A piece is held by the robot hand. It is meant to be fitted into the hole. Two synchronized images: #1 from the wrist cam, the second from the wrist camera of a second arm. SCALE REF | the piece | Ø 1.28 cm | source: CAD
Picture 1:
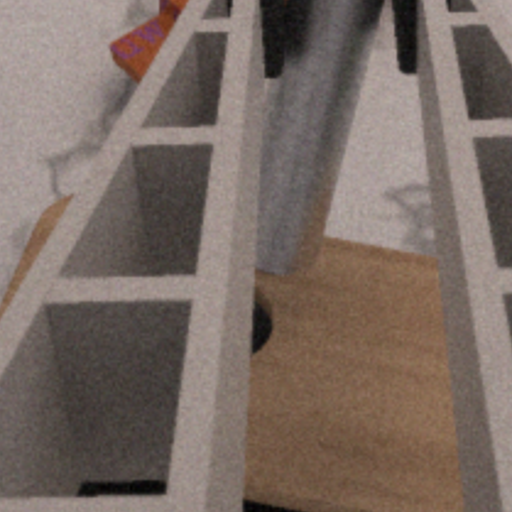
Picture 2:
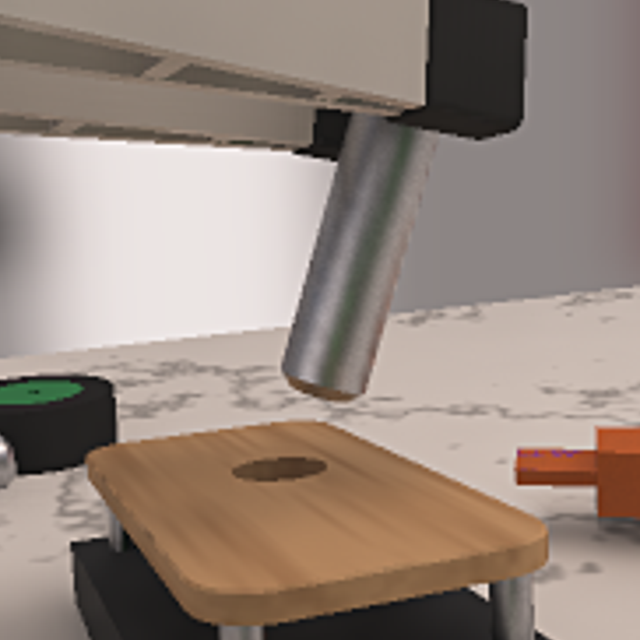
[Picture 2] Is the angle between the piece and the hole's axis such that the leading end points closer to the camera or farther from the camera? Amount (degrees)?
closer, 1°
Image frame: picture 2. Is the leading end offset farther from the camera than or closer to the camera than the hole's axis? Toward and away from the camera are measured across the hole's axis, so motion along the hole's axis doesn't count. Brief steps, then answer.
Picture 2: leading end at (319, 393), hole at (279, 468)
Picture 1: leading end at (273, 256), hole at (227, 319)
Let g be the gap along the axis, d the offset away from picture 2's camera, and s the offset to the right in picture 2
s ≈ 6.5 mm
In picture 2 it looks 10.3 mm out along the axis: 0.97 g + 0.23 d = 10.3
In picture 1 it looks 6.7 mm across the axis (right is positive): -0.85 d + 0.52 s = 6.7
Solving: g = 11.5 mm, d = -3.9 mm
Final answer: closer
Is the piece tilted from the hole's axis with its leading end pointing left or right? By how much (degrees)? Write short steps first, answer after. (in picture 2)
Leading end at (319, 393)
30 mm back along its center line: (376, 191)
If it were straight, that would be at (305, 184)
The difference has a component of 70.8 px right
At about 7.07 px/mm, that's 70.8 / 7.07 = 10.0 mm
Its back end leans asin(10.0 / 30) = 19° that way, so its leading end points left
Final answer: left, 19°
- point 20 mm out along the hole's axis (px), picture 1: (228, 243)
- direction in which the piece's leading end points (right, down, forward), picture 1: [-0.20, 0.89, 0.41]
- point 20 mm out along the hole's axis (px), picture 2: (270, 335)
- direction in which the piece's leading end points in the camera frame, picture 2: [-0.27, 0.96, 0.09]
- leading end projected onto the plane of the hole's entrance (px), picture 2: (324, 472)
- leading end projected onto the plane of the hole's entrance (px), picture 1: (271, 299)
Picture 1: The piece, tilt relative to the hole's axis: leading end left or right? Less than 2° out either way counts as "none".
left
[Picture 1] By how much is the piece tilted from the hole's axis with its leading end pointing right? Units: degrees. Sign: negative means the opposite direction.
-9
